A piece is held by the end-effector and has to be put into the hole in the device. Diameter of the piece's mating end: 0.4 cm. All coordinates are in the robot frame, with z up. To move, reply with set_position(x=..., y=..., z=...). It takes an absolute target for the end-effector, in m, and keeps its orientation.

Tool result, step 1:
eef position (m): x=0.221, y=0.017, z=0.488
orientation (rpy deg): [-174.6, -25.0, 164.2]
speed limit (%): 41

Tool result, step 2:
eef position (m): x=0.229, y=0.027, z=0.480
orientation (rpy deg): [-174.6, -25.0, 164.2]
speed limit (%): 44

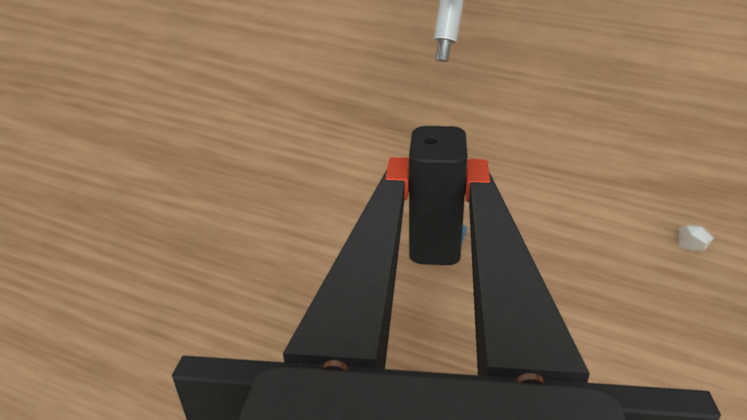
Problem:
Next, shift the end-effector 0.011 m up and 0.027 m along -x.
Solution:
set_position(x=0.202, y=0.027, z=0.491)

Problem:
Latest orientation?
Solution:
[-174.6, -25.0, 164.2]

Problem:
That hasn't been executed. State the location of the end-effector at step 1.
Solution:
x=0.221, y=0.017, z=0.488
